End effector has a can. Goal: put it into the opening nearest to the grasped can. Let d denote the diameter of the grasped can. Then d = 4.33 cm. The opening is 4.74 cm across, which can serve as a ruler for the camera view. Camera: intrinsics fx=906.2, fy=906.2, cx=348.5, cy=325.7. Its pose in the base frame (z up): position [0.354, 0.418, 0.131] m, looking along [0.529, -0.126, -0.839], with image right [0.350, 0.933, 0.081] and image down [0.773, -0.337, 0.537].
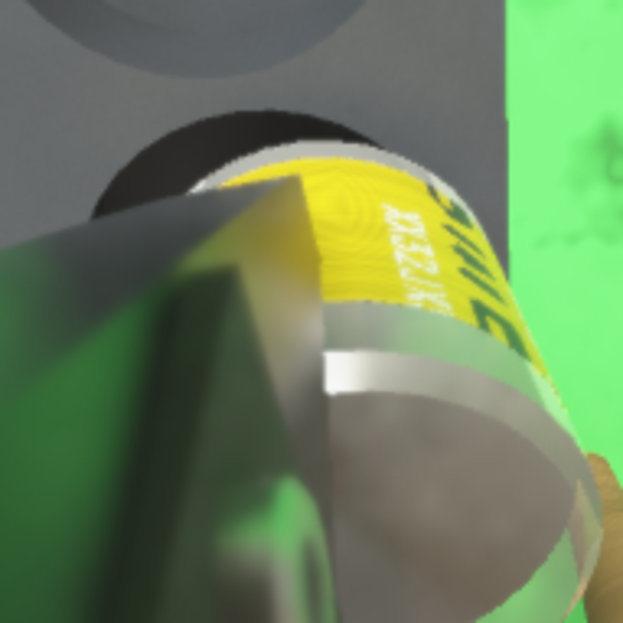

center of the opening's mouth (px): (268,287)
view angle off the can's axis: 31°
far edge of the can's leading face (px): (324,426)
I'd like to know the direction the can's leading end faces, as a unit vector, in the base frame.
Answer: [0.00, 0.00, -1.00]
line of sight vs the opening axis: 30°
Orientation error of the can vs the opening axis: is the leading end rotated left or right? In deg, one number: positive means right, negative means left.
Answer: 0
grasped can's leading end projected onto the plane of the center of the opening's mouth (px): (317,277)
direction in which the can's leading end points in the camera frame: [-0.08, -0.54, 0.84]
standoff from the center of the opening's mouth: 6.1 mm
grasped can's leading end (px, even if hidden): (319,302)
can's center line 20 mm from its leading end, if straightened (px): (330,401)
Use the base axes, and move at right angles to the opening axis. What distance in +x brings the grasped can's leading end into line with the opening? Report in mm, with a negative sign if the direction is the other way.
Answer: -1.1
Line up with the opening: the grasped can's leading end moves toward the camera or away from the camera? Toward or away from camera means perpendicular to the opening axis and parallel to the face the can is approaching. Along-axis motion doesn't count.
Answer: away
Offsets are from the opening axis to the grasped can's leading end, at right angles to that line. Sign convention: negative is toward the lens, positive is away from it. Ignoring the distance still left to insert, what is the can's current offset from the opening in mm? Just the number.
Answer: -1.1
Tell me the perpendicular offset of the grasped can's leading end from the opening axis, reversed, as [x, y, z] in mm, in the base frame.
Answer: [-1.1, -6.4, 0.0]
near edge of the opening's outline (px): (254,110)
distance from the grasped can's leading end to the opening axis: 6.5 mm
